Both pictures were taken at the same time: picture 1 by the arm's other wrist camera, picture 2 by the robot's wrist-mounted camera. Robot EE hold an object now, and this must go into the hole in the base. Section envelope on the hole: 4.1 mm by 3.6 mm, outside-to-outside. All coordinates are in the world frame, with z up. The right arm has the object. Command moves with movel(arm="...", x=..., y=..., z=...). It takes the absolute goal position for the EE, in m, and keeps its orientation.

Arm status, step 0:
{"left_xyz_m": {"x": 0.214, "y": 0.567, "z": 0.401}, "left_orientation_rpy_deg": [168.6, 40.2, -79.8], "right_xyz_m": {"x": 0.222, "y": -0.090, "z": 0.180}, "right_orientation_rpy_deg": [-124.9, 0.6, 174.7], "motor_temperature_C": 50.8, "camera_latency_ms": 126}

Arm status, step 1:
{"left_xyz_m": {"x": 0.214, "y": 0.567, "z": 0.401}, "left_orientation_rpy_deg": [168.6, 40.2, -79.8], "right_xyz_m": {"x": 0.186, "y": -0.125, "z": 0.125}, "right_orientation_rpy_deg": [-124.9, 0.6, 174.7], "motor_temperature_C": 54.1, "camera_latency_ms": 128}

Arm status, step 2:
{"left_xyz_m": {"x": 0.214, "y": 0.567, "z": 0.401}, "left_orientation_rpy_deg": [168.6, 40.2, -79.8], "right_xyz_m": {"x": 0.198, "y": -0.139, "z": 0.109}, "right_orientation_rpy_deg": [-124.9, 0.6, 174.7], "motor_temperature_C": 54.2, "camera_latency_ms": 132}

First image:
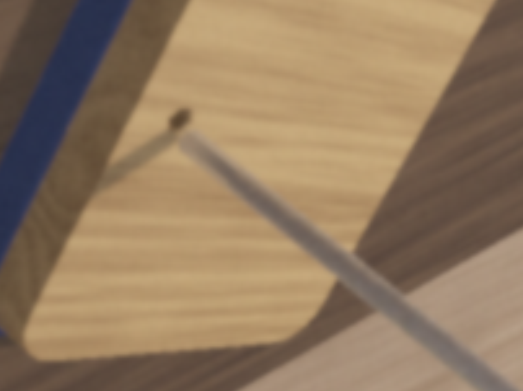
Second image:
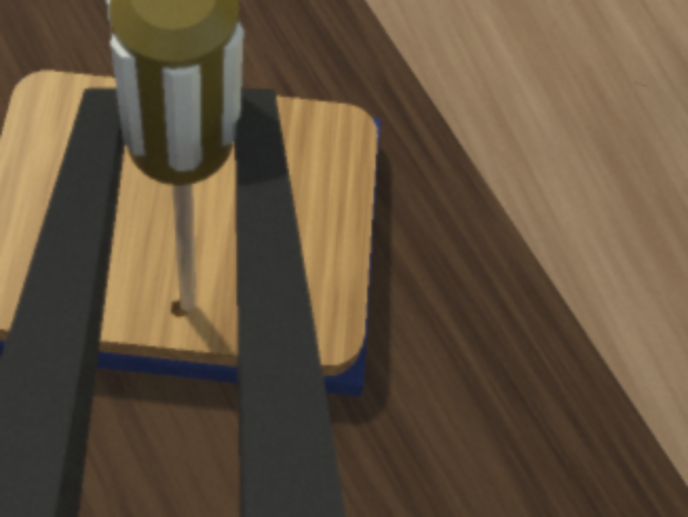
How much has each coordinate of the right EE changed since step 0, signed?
{"x": -0.024, "y": -0.049, "z": -0.071}

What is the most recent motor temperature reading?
54.2 C

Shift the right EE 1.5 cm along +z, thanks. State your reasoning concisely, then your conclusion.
Now at {"x": 0.198, "y": -0.139, "z": 0.109}
Move by {"x": 0.000, "y": 0.000, "z": 0.015}
x: 0.198 + 0.000 = 0.198
y: -0.139 + 0.000 = -0.139
z: 0.109 + 0.015 = 0.124
Answer: movel(arm="right", x=0.198, y=-0.139, z=0.124)
